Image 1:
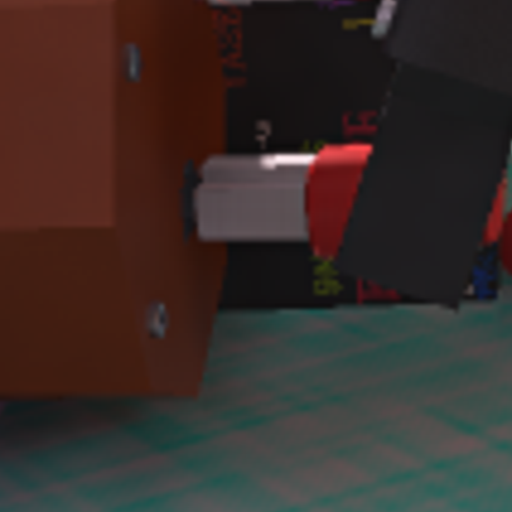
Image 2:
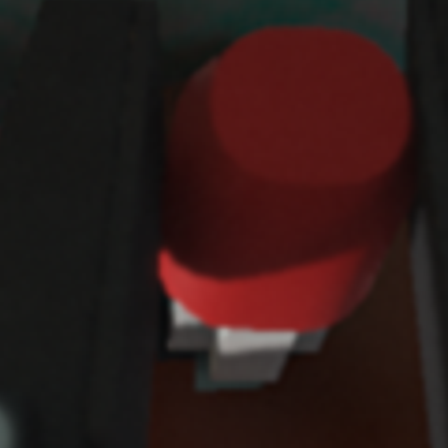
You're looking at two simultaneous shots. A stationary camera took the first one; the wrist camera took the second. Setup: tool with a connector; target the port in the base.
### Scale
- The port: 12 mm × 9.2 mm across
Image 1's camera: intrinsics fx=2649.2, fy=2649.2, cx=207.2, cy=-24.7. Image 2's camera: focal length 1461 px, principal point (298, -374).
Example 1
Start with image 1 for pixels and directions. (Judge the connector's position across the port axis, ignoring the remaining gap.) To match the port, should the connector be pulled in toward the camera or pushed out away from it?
Pushed out
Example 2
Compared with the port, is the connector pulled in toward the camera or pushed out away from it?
Pulled in
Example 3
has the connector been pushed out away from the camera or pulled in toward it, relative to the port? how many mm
pulled in toward the camera, 1.2 mm
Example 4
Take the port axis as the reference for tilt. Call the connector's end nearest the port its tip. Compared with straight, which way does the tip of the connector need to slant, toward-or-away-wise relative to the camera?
Toward the camera
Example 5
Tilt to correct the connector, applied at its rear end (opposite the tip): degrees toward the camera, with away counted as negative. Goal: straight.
-5°
